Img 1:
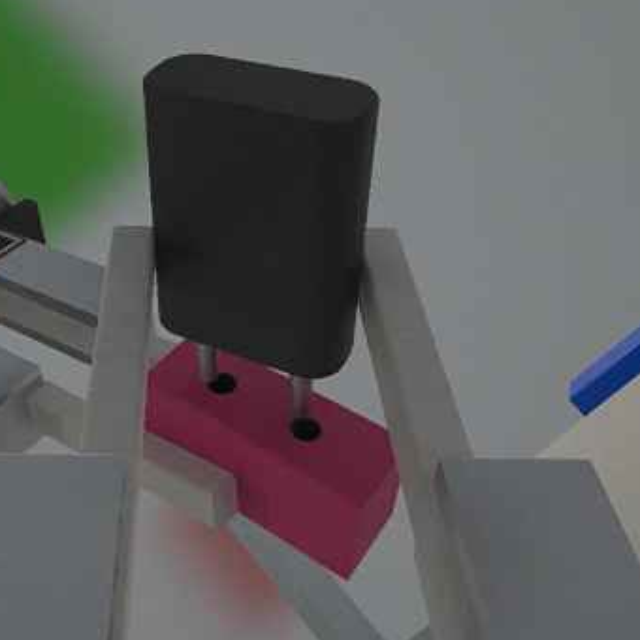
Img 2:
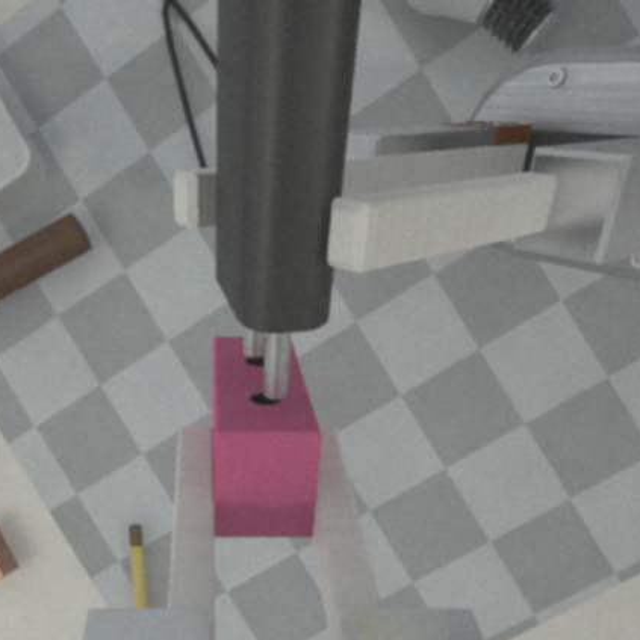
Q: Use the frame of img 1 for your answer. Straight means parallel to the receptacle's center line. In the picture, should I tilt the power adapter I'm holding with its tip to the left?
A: Yes
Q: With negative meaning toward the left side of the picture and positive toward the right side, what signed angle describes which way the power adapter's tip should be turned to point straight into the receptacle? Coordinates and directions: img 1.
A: -2°
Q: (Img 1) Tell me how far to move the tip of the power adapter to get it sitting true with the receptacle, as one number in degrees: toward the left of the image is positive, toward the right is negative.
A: 2°
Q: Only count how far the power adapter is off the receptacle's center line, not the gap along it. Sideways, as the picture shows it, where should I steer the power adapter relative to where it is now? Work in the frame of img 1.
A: Further right
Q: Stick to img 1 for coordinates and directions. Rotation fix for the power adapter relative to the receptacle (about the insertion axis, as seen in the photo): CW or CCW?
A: CW
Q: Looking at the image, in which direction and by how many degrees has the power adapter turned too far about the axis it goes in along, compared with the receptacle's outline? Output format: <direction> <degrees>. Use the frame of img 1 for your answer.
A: counterclockwise 9
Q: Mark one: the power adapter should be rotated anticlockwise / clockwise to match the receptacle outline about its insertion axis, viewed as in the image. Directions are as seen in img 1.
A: clockwise
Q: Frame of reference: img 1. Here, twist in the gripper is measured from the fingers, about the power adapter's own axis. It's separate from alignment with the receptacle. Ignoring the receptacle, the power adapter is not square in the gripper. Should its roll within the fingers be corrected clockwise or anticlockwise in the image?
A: Anticlockwise
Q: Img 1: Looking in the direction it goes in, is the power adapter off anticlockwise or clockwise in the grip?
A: clockwise
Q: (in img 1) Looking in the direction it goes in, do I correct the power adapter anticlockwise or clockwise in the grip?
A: anticlockwise
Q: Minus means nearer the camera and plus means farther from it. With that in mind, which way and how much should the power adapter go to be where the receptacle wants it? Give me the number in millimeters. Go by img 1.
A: -1.2 mm
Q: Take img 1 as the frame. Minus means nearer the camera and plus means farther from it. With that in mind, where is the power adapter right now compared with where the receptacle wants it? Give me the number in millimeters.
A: +1.2 mm
